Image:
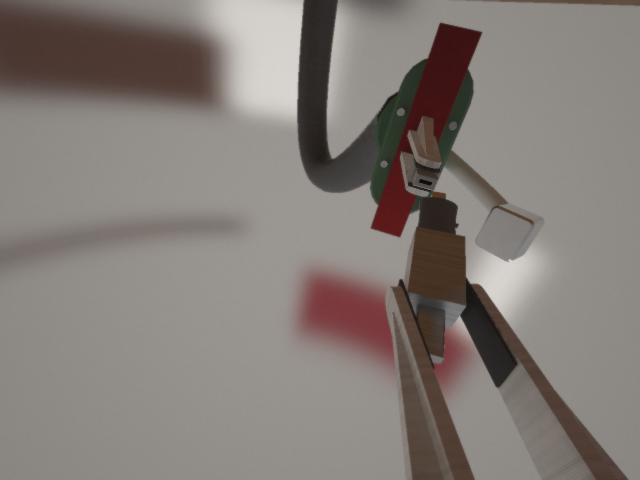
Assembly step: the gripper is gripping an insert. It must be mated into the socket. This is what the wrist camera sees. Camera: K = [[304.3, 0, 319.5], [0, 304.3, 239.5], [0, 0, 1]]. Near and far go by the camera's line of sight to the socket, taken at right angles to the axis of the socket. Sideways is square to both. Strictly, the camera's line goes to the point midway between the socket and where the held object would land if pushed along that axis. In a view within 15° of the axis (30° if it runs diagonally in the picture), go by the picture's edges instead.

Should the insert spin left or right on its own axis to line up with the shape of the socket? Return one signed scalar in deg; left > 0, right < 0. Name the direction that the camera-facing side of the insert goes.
-7
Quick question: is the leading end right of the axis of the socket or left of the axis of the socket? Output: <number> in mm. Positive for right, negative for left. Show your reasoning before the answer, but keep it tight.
Leading end at (439, 193), socket at (425, 182)
Gap along the axis ≈ 13.2 mm
Pushed straight in, it lands at (435, 183)
Its miss has a component of 9.3 px right
Scale that way ≈ 2.63 px/mm
Offset = 9.3 / 2.63 = 3.5 mm
Answer: 3.5
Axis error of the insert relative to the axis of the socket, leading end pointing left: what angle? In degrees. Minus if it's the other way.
-13
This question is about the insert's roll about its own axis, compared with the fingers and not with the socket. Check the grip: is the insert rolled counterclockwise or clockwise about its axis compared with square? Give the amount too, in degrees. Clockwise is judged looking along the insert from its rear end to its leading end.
Counterclockwise, 2°
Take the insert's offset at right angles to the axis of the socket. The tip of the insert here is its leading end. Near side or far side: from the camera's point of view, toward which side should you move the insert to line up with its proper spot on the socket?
Near side
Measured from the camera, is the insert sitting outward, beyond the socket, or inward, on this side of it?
Outward
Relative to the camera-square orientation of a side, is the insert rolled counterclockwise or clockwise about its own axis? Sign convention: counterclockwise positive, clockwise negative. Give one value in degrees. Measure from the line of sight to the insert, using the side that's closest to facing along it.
-12
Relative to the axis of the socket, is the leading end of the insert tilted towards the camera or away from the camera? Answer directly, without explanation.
Towards
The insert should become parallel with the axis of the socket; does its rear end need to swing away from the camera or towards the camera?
Towards
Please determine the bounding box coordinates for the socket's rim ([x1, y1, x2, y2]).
[418, 178, 432, 185]
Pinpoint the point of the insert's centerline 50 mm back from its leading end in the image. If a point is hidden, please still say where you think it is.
(430, 308)
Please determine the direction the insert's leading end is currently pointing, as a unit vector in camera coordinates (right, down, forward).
[0.30, -0.71, 0.64]
